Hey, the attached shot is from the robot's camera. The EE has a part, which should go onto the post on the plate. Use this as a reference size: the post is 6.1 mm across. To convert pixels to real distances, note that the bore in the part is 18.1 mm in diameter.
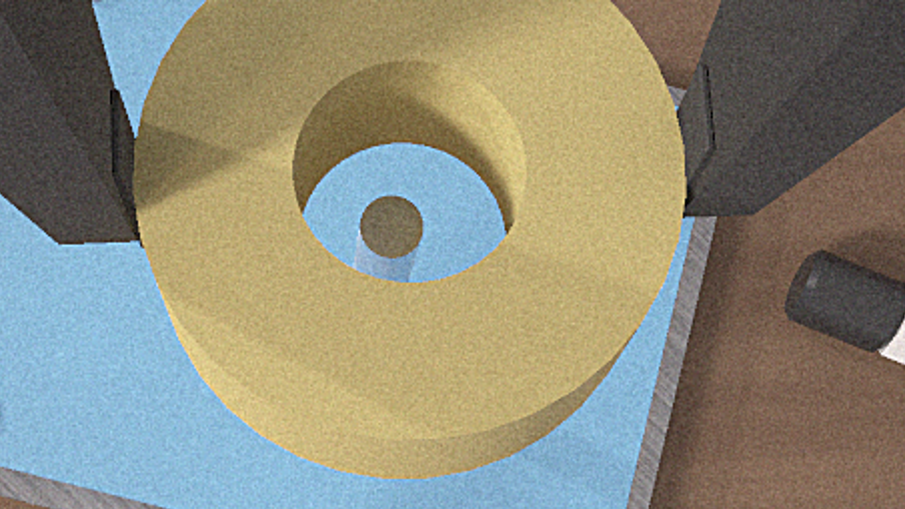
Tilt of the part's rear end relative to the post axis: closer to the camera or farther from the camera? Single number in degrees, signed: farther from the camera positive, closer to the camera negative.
5

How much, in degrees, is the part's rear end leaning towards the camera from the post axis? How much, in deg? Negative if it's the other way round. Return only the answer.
-5

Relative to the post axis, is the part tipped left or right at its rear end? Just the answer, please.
Left

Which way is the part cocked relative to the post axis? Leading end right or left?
Right

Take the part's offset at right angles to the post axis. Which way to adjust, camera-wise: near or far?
Far.

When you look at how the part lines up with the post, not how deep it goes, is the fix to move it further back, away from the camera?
Yes

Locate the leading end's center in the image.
(402, 240)

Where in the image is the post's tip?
(391, 226)

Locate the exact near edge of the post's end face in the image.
(384, 257)

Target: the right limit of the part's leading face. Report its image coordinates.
(640, 295)

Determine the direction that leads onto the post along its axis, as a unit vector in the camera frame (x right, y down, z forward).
[-0.04, 0.07, 1.00]

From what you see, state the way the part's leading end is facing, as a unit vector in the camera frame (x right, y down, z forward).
[-0.01, 0.16, 0.99]

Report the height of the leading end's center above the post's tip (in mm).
11.4 mm

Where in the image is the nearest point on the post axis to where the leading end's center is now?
(400, 189)

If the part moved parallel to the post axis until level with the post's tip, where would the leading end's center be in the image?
(393, 274)

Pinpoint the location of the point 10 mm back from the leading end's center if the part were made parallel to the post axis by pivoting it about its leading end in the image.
(411, 205)
